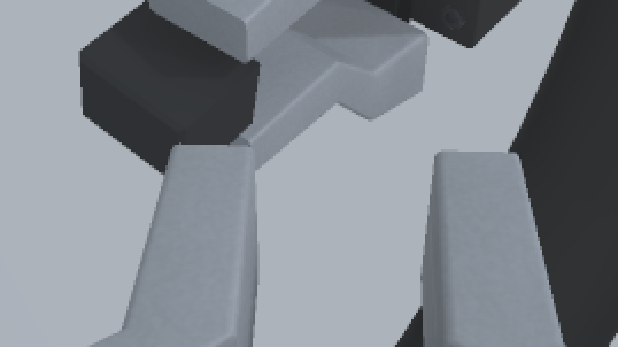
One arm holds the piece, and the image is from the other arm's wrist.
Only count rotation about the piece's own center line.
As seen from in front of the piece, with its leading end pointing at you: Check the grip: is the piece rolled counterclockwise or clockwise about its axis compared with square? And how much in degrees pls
Clockwise, 8 degrees

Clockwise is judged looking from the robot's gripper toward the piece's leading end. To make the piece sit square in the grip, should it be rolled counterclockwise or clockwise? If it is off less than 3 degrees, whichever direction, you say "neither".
Clockwise

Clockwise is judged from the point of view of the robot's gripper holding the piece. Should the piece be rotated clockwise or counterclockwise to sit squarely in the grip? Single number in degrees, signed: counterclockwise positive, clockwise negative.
-8

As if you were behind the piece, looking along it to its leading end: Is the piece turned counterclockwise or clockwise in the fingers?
Counterclockwise
